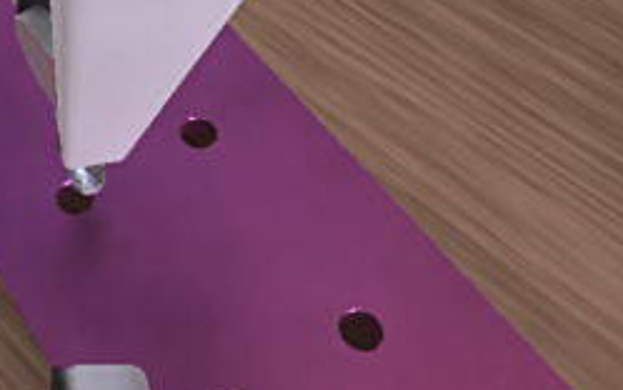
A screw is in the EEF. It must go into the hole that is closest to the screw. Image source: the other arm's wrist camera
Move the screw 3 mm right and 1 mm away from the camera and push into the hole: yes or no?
No. That move goes the wrong way. Tilt the screw's upper end 4.9 degrees right, pivoting on its tip. Shift the screw 3 mm left and 1 mm away from the camera. Then push it straight in.

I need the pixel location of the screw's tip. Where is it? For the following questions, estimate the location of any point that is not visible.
[88, 179]

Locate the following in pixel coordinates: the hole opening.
[74, 197]

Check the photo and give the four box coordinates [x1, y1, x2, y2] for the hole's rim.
[56, 181, 93, 214]

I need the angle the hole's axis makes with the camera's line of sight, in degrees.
28.8 degrees

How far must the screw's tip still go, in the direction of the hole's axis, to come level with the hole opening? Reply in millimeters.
10 mm

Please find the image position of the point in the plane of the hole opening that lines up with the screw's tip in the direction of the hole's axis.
[88, 200]
